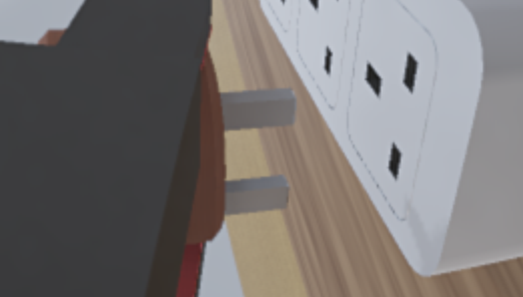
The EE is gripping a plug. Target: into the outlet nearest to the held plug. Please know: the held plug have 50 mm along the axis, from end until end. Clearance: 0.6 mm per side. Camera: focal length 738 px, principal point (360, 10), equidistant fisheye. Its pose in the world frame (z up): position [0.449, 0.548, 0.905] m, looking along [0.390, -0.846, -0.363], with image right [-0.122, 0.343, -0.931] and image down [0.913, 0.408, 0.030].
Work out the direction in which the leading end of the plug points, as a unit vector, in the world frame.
[-0.01, 0.00, -1.00]
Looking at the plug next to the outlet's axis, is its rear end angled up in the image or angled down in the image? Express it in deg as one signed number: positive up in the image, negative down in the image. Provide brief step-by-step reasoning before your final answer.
Leading end at (278, 124)
10 mm back along its center line: (233, 128)
If it were straight, that would be at (233, 128)
The difference has a component of 0.6 px down in the image
At about 4.69 px/mm, that's 0.6 / 4.69 = 0.1 mm
Its rear end leans asin(0.1 / 10) = 1° that way, so its leading end points up in the image
Answer: -1
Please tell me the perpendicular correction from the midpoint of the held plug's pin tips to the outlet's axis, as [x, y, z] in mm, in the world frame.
[-6.6, 2.2, 0.0]
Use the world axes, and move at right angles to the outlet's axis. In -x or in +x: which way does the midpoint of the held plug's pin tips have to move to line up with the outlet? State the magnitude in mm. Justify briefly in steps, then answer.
Move down in the image ≈ -4.4 mm, along [0.84, 0.54, 0.00]
Move away from the camera ≈ -5.4 mm, along [0.54, -0.84, 0.00]
x: -4.4 × 0.84 + -5.4 × 0.54 = -6.6 mm
Answer: -x, 6.6 mm
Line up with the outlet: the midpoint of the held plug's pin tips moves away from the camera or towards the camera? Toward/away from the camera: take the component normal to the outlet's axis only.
towards
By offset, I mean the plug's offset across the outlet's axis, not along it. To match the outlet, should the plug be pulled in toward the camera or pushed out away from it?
Pulled in
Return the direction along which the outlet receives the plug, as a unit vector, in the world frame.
[0.00, 0.00, -1.00]
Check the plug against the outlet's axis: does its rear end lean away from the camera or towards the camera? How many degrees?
0°
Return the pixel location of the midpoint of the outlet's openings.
(385, 95)
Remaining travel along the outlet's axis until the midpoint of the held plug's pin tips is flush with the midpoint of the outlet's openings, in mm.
23.2 mm
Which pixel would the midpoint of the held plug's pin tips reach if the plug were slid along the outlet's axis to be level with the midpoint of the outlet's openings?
(377, 116)
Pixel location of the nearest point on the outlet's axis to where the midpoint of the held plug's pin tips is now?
(283, 103)
